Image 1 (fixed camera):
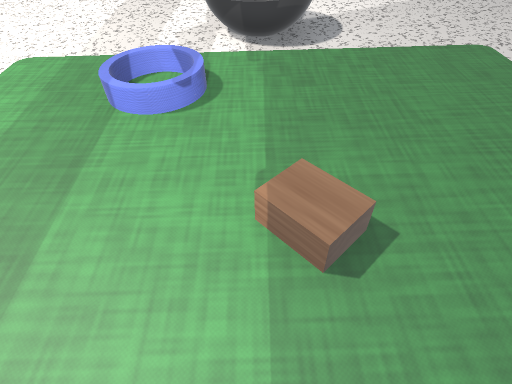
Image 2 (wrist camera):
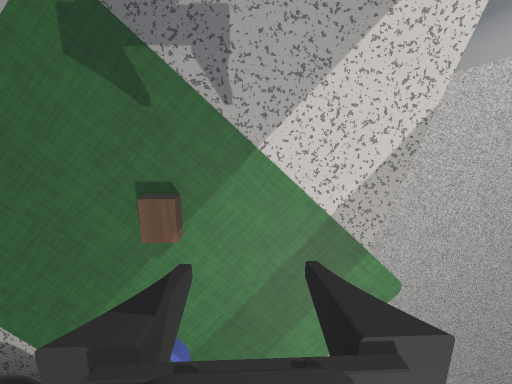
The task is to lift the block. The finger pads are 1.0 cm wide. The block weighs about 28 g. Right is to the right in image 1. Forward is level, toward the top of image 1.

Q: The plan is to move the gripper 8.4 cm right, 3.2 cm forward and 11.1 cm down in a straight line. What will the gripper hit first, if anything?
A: Nothing
